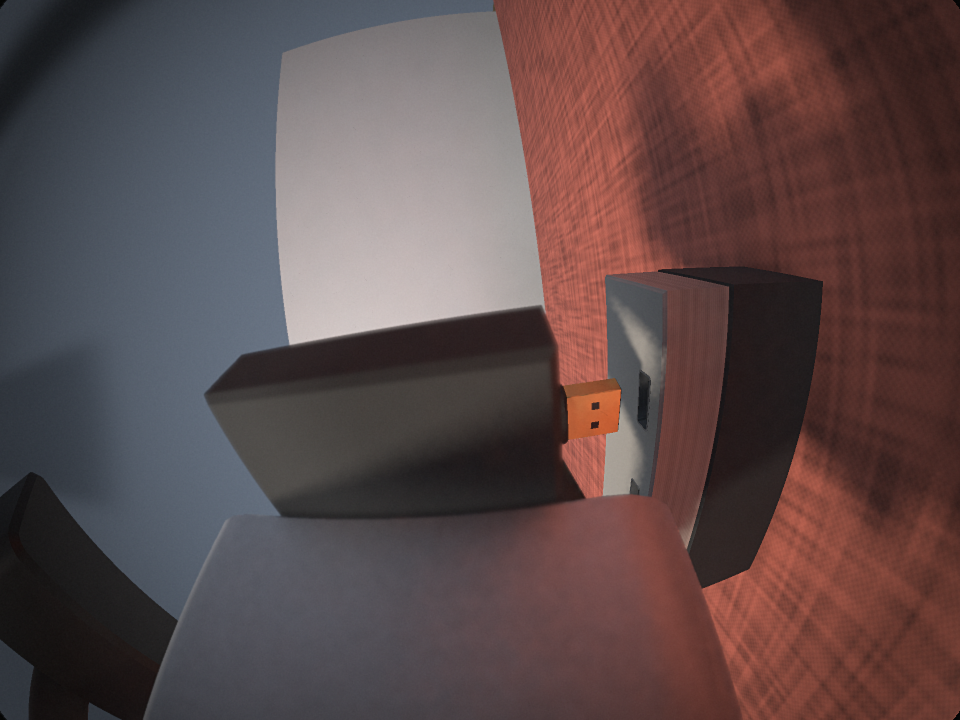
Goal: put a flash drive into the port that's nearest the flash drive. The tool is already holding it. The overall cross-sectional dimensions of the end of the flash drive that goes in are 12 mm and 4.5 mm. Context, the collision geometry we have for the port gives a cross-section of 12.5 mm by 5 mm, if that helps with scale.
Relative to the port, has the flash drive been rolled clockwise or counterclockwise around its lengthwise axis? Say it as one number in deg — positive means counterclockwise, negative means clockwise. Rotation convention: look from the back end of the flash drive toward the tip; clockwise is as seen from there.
-12

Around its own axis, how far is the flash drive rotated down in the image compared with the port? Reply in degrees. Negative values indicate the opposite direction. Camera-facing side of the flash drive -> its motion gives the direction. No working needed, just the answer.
12

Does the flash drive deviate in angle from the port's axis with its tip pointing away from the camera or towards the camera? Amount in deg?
5° towards
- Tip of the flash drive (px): (617, 405)
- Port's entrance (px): (643, 401)
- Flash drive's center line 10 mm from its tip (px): (573, 412)
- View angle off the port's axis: 66°
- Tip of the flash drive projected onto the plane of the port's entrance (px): (643, 400)
